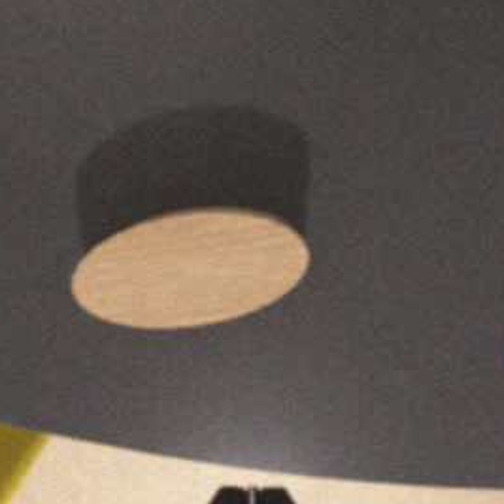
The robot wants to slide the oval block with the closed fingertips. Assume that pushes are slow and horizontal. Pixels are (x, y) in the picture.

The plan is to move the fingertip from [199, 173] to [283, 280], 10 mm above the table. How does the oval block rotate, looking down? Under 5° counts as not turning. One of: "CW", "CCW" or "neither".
CW
